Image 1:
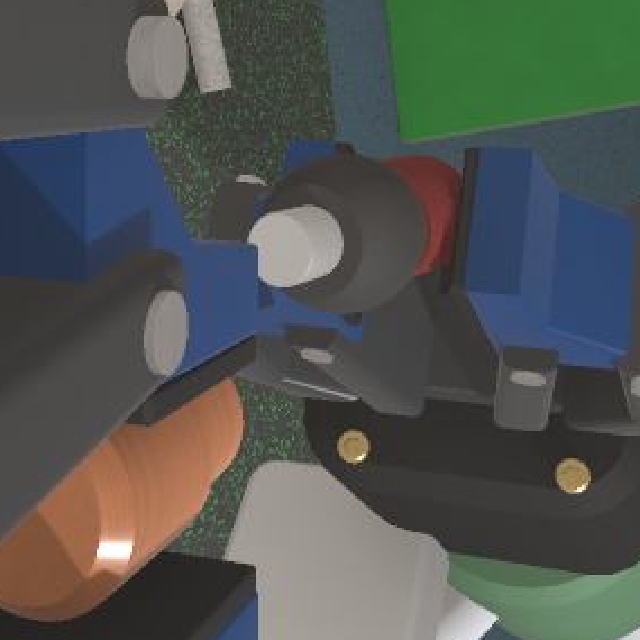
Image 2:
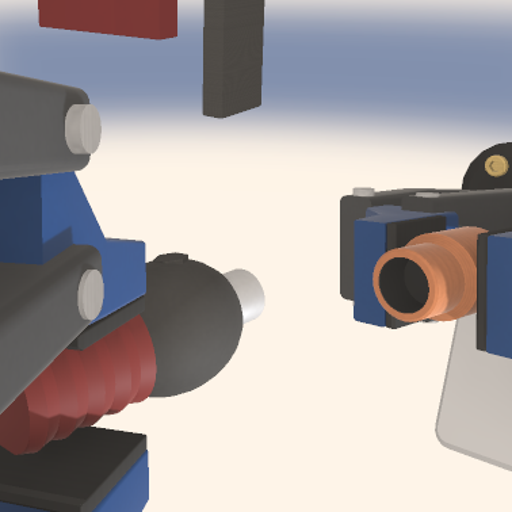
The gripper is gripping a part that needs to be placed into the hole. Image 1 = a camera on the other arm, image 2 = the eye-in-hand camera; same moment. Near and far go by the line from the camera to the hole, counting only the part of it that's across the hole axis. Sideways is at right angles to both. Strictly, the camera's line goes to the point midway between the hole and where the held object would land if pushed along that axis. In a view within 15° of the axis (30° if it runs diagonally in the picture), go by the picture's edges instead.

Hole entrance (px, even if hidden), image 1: (178, 413)
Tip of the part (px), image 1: (278, 250)
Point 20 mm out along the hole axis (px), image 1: (264, 357)
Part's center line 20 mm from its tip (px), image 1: (358, 228)
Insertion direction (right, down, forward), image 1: [-0.36, 0.00, -0.93]
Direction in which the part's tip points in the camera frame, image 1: [-0.48, -0.01, -0.88]
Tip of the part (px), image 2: (246, 293)
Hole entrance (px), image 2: (403, 285)
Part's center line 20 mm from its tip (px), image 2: (143, 335)
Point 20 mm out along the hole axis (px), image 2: (324, 304)
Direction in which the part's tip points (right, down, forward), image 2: [0.77, -0.16, 0.62]
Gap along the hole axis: 26.5 mm
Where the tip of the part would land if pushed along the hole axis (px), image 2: (353, 270)
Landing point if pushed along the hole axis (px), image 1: (167, 297)
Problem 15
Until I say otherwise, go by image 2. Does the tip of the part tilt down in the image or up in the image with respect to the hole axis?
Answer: Up
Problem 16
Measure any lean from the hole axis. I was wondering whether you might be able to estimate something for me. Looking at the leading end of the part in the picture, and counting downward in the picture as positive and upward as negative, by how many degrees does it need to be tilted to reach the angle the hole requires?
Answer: +7°
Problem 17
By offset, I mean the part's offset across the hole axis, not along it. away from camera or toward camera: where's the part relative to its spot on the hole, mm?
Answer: away from camera, 8.6 mm
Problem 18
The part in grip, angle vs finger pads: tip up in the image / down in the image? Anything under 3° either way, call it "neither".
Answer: Up
